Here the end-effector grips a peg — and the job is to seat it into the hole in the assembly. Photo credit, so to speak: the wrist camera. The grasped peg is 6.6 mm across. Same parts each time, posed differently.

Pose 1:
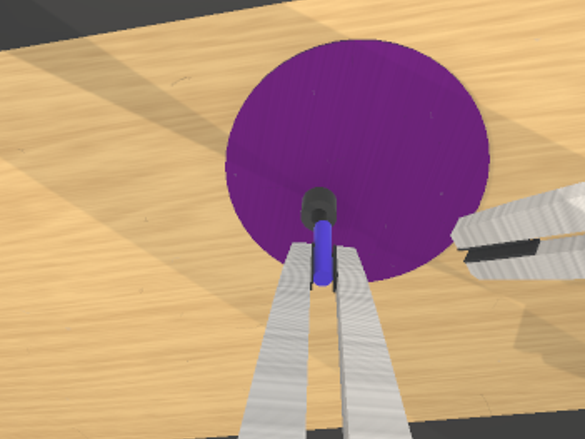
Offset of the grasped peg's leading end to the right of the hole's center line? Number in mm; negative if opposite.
1.8

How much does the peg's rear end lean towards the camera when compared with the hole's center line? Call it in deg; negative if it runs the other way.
0

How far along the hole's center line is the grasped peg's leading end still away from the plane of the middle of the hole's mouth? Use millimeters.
5.3 mm

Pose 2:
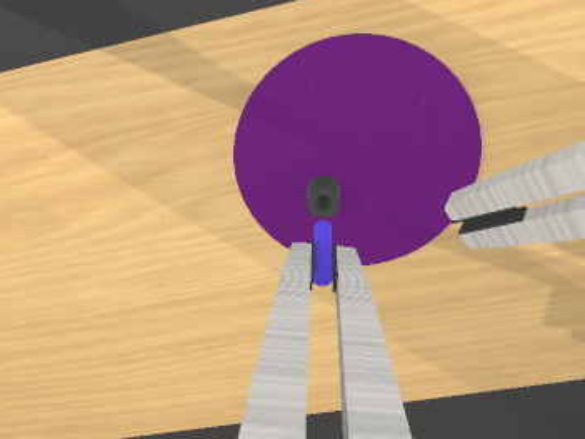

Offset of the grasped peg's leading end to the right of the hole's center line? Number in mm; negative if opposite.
0.0

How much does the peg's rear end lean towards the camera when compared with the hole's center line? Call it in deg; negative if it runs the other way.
0

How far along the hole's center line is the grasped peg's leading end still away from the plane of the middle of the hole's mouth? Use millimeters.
19.7 mm

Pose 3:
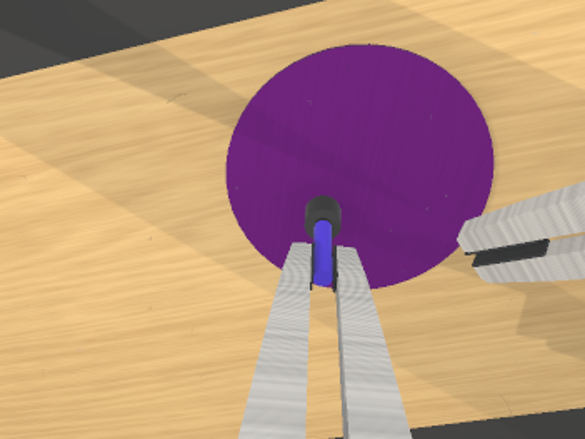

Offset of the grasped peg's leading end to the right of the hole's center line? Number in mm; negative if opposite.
0.1

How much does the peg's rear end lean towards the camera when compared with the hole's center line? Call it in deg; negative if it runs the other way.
0

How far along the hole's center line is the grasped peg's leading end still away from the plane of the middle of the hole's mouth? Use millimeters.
1.1 mm

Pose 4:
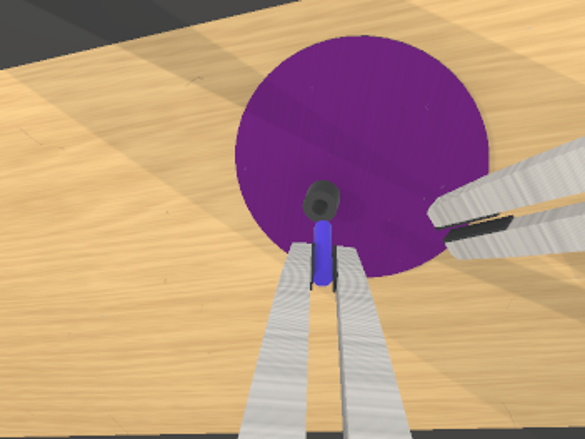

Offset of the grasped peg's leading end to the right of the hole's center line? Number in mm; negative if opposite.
3.6

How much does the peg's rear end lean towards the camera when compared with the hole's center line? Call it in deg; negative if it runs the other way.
-1

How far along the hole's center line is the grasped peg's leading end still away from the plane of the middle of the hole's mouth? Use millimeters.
14.1 mm

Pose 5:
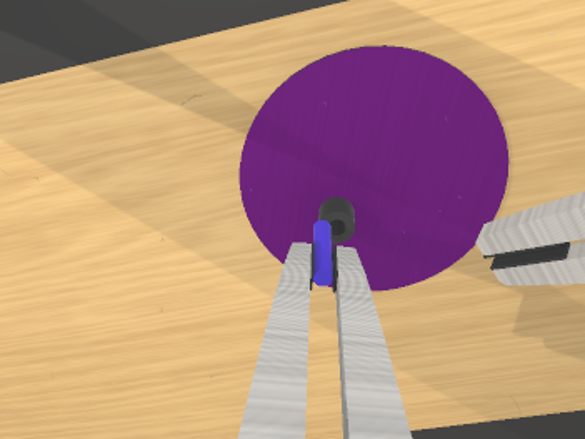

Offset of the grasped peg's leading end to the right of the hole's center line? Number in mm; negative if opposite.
-5.7

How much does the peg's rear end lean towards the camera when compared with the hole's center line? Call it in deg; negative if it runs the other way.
0

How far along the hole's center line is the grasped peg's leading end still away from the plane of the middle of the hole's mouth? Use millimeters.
0.4 mm

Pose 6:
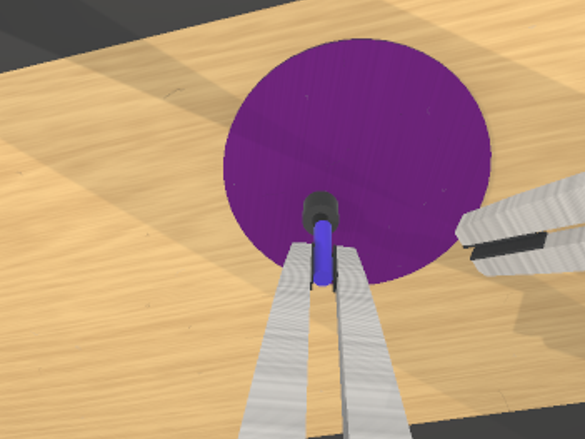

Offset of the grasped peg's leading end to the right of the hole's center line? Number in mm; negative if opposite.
0.9

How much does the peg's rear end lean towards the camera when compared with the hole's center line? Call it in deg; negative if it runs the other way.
0

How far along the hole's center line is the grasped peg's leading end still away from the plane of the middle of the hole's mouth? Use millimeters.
2.1 mm

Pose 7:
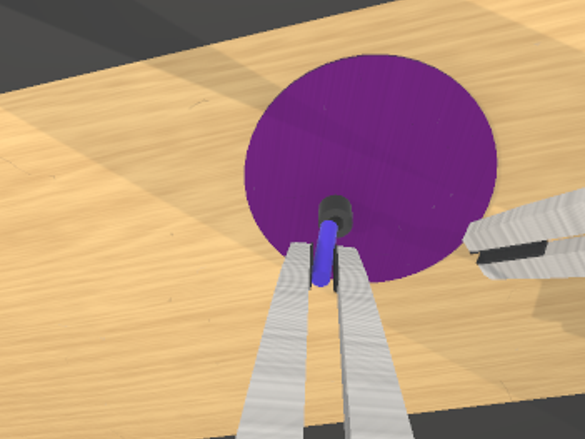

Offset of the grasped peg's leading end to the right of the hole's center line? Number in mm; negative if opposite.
-2.7

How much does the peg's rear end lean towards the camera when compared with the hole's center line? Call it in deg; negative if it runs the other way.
1

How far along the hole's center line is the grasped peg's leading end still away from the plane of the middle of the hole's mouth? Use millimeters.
12.0 mm

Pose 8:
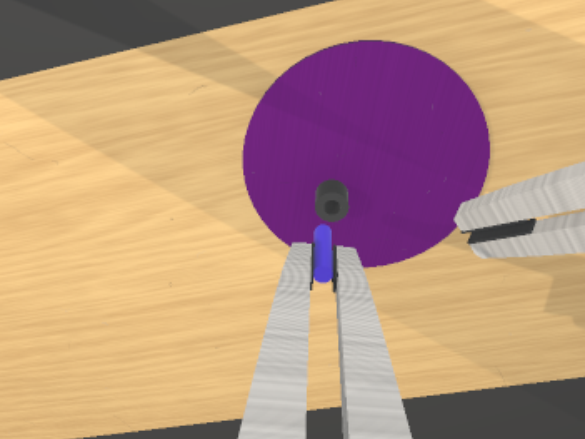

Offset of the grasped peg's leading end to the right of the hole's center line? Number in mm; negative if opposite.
-3.6

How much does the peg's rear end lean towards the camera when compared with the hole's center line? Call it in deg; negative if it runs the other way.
8

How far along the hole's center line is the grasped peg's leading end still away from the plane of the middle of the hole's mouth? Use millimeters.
20.1 mm
